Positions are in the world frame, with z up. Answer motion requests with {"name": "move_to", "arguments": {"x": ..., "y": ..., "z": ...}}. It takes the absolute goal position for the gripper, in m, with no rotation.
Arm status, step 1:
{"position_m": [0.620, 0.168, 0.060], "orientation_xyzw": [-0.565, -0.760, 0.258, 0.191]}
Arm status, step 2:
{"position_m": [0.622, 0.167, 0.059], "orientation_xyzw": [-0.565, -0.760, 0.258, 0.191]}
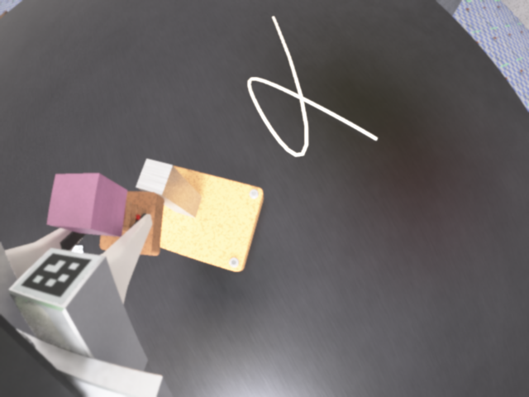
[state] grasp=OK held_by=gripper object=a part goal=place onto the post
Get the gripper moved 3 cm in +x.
{"name": "move_to", "arguments": {"x": 0.652, "y": 0.167, "z": 0.059}}
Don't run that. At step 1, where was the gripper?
[0.620, 0.168, 0.060]
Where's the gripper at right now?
[0.622, 0.167, 0.059]
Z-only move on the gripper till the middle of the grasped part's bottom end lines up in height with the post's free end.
{"name": "move_to", "arguments": {"x": 0.622, "y": 0.167, "z": 0.059}}
